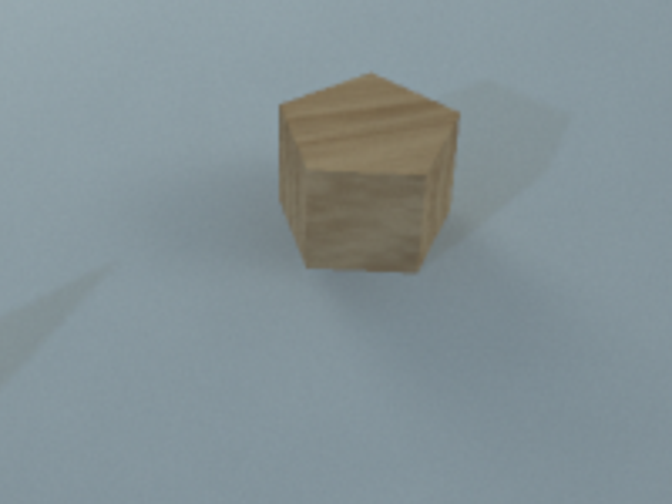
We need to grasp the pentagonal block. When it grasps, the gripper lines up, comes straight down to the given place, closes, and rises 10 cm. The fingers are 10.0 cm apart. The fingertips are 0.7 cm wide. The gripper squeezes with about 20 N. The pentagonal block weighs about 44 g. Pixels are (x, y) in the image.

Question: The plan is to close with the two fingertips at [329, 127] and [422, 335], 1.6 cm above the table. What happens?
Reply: It's held firmly, and lifts cleanly.
